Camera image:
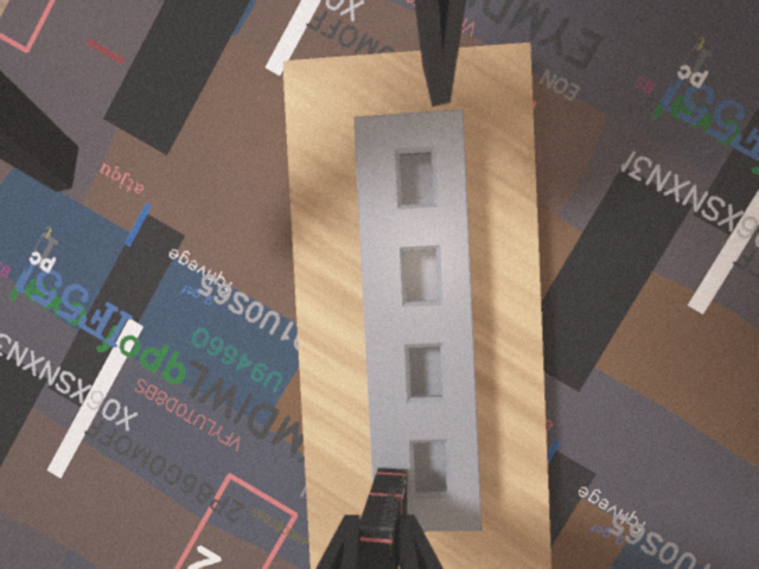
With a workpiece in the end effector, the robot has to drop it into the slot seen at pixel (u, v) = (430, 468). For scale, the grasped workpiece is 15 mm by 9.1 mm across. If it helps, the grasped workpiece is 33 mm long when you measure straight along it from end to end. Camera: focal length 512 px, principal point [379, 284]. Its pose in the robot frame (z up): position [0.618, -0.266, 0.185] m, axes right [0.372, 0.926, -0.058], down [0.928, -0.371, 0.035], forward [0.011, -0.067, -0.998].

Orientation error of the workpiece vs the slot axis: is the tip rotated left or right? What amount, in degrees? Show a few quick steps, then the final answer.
Tip at [392, 490]
30 mm back along its center line: [378, 549]
If it were straight, that would be at [389, 543]
The difference has a component of 11.0 px left
At about 4.0 px/mm, that's 11.0 / 4.0 = 2.8 mm
Its back end leans asin(2.8 / 30) = 5° that way, so its tip points right
=> right, 5°
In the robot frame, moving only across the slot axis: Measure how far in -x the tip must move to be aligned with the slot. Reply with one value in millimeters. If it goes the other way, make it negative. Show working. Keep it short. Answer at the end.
Move right ≈ 11.6 mm, along [0.36, 0.93, 0.00]
Move away from the camera ≈ -6.5 mm, along [0.93, -0.36, 0.00]
x: 11.6 × 0.36 + -6.5 × 0.93 = -1.9 mm
=> 1.9
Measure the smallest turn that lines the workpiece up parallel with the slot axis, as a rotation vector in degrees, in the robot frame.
[-6, -1, 0]
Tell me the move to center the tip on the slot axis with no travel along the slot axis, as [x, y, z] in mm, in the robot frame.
[-1.9, 13.1, 0.0]
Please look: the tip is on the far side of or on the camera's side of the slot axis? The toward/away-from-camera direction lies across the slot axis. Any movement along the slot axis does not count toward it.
far side
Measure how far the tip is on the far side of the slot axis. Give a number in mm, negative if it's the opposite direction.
6.5
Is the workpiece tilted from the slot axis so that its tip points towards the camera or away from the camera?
towards
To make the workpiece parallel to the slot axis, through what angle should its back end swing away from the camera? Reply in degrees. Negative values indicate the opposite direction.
-3
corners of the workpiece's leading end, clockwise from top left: [380, 468], [405, 470], [405, 512], [380, 510]
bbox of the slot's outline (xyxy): [413, 443, 447, 494]
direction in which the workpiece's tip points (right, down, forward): [0.15, -0.09, 0.99]
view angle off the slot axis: 22°
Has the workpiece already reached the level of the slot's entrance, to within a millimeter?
yes
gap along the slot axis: 0.9 mm
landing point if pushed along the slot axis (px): [393, 489]
